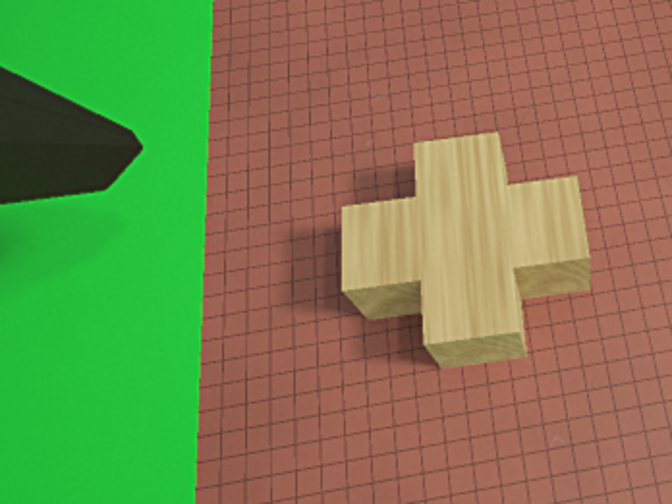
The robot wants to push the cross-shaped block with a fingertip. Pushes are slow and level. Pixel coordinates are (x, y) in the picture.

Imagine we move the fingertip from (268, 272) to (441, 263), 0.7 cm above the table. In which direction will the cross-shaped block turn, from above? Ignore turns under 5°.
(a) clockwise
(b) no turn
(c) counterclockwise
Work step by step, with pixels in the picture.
In the picture, it goes mostly right.
The center of mass is at (470, 249). Projected to the push's height, it's at (473, 259).
The push's line passes through the center of mass.
Pushing right, through the center of mass, slides it with almost no turn.
Answer: b
